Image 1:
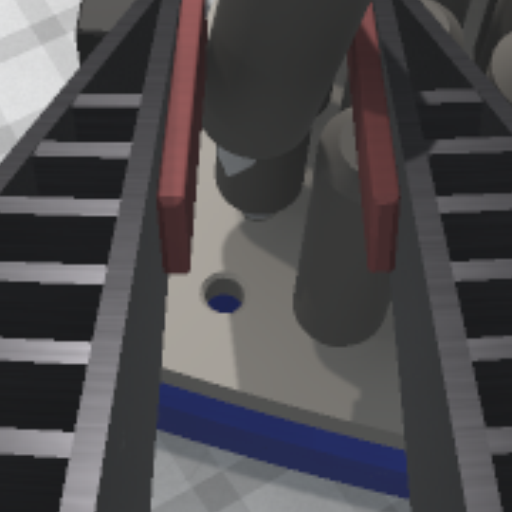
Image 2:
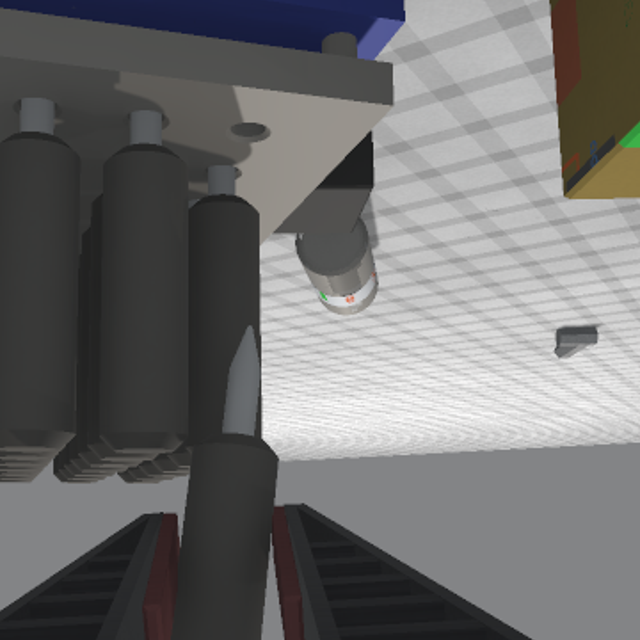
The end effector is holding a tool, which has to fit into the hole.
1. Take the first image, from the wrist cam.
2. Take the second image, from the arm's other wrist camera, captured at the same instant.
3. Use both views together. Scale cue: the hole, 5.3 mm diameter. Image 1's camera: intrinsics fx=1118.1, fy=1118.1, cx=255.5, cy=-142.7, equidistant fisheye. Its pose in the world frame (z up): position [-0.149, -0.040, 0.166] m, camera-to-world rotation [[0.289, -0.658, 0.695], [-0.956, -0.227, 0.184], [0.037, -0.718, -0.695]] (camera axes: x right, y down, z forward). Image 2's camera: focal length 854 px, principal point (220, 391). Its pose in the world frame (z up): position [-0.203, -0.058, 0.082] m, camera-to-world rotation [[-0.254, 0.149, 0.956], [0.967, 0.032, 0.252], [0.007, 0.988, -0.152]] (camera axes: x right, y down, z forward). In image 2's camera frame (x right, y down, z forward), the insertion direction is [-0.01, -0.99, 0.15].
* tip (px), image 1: (229, 173)
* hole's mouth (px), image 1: (224, 293)
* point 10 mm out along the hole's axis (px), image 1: (225, 262)
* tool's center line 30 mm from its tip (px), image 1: (273, 52)
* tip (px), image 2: (250, 326)
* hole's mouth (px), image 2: (248, 133)
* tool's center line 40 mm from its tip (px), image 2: (218, 607)
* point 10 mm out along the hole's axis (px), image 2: (249, 197)
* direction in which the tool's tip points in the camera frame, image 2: [0.11, -0.95, 0.28]
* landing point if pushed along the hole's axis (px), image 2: (247, 140)
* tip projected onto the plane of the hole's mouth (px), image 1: (225, 276)

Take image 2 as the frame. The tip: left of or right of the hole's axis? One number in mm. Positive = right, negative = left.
0

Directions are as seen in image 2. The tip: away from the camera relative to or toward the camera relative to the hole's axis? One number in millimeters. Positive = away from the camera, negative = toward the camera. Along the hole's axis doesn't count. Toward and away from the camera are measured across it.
3

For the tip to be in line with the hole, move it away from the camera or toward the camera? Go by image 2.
toward

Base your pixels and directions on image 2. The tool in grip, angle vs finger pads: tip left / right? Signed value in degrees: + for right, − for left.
10

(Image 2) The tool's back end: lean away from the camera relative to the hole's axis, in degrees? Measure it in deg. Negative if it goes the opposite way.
-8

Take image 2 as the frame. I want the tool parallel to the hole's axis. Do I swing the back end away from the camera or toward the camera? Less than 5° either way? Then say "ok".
away

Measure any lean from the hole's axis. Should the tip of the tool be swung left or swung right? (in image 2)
It should be swung left.

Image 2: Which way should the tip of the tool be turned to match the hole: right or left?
Left

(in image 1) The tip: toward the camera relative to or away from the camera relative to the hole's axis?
away

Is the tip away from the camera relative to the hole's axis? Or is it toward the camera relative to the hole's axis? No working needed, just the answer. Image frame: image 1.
away

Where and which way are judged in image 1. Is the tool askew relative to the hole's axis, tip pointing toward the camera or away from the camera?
away
